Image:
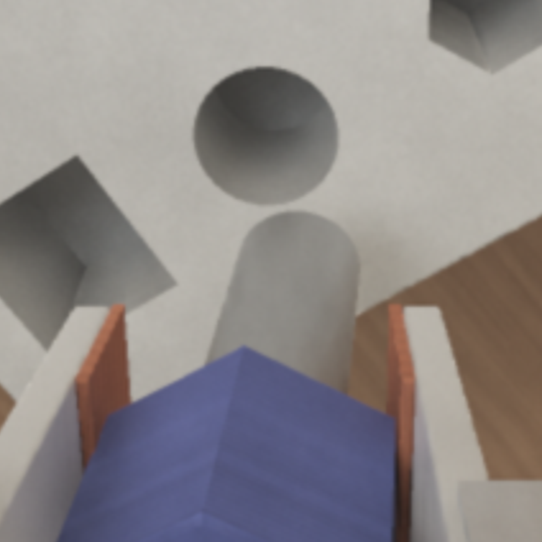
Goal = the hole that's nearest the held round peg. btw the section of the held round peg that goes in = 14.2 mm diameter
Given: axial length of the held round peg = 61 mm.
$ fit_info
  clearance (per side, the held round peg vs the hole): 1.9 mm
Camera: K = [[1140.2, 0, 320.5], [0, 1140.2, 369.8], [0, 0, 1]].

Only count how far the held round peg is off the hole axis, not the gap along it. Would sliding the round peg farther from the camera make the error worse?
Yes
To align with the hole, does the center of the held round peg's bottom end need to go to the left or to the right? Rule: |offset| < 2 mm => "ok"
Left
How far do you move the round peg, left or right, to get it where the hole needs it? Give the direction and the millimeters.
5.0 mm left
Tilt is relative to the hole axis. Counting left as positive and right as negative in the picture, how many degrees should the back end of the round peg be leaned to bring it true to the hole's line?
-4°
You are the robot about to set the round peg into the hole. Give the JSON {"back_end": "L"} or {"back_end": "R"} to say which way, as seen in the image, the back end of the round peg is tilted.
{"back_end": "L"}
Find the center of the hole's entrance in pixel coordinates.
(266, 138)
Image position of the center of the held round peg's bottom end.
(298, 267)
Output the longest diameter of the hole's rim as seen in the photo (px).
146 px
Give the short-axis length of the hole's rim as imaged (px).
138 px
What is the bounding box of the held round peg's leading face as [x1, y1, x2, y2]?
[237, 211, 359, 320]
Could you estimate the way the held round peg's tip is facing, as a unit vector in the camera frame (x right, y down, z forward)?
[0.07, -0.53, 0.84]
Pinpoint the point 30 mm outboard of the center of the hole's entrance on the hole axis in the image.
(254, 244)
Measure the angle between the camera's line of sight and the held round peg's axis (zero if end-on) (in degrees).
28 degrees
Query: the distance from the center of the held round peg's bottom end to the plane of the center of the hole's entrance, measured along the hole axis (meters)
0.0170 m
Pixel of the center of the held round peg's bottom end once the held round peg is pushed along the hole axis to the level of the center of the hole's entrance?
(300, 206)
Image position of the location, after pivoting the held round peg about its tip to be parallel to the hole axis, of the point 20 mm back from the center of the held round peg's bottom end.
(295, 358)
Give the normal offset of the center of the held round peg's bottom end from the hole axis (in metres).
0.0100 m
